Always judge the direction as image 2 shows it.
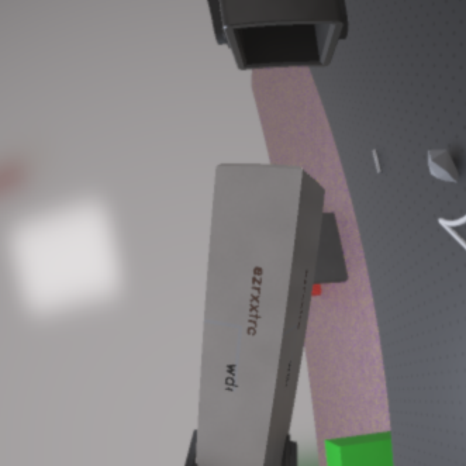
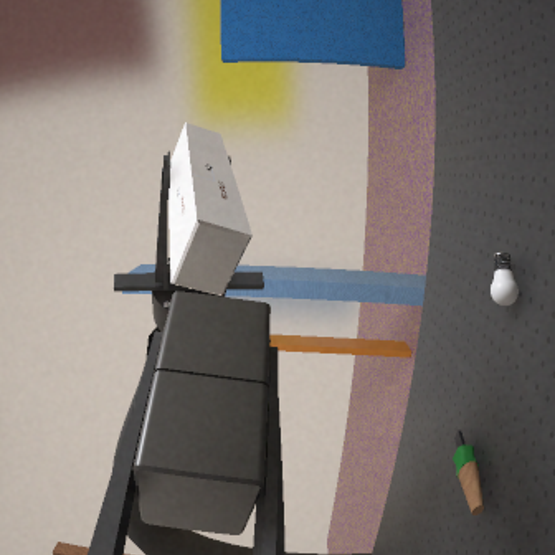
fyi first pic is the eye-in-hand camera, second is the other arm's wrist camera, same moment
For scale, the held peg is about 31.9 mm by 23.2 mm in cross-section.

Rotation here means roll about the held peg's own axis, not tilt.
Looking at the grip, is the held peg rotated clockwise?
Yes
